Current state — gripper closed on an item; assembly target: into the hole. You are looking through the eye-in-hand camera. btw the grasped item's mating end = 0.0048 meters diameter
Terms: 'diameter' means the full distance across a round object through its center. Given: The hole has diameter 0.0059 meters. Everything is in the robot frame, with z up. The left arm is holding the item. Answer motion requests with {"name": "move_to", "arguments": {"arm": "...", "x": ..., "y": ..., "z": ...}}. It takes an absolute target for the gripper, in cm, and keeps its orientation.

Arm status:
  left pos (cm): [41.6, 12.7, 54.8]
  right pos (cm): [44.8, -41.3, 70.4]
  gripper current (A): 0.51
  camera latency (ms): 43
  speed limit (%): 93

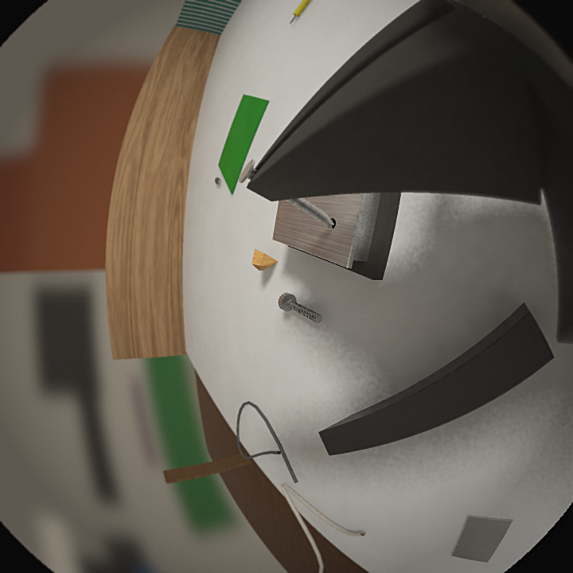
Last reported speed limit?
93%

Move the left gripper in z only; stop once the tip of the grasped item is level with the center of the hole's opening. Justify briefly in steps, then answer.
Now at [41.6, 12.7, 54.8]
Move by [0.0, 0.0, -0.1]
x: 41.6 + 0.0 = 41.6
y: 12.7 + 0.0 = 12.7
z: 54.8 - 0.1 = 54.7
Answer: {"name": "move_to", "arguments": {"arm": "left", "x": 41.6, "y": 12.7, "z": 54.7}}
